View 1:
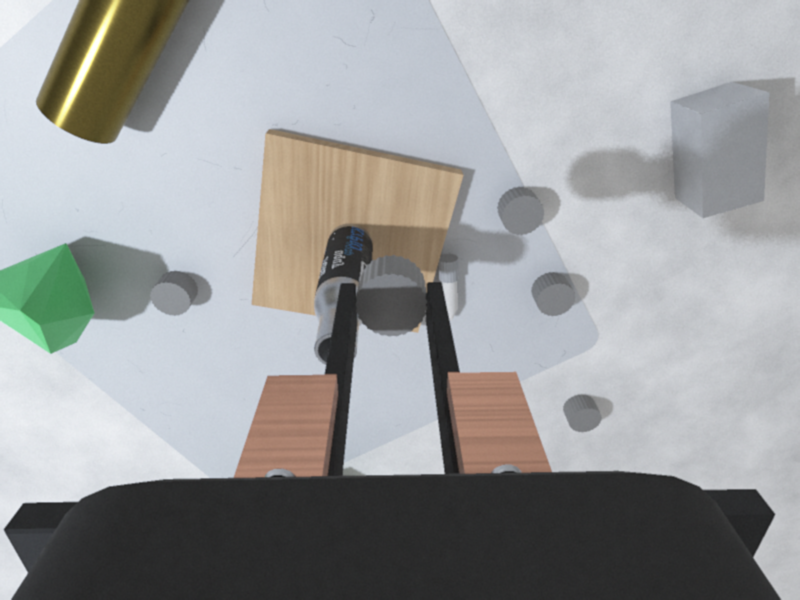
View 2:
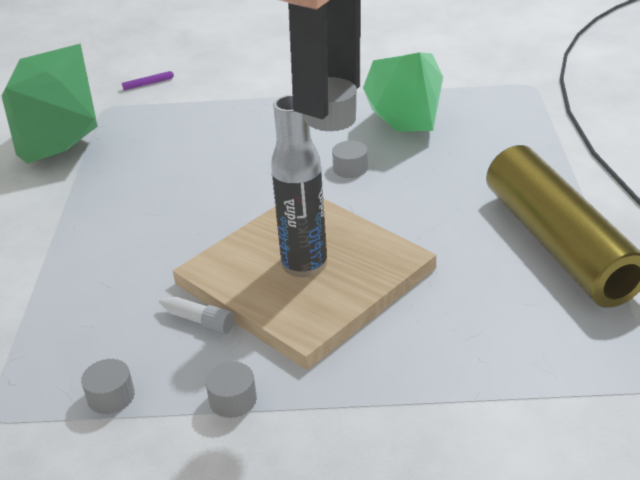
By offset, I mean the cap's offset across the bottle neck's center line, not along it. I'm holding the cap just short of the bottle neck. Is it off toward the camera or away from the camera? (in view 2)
It's off toward the camera.
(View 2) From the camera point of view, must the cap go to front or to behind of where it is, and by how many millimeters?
To behind, 38.8 mm
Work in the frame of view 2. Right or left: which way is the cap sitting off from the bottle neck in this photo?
right
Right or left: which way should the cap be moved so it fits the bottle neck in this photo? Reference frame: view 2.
left
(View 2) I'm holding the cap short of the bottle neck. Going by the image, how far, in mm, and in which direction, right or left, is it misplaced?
17.5 mm, right
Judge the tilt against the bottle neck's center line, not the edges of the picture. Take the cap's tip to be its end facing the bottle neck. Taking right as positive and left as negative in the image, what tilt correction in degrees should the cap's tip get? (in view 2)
3.2°
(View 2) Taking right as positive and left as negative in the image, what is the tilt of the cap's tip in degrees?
-3.2°
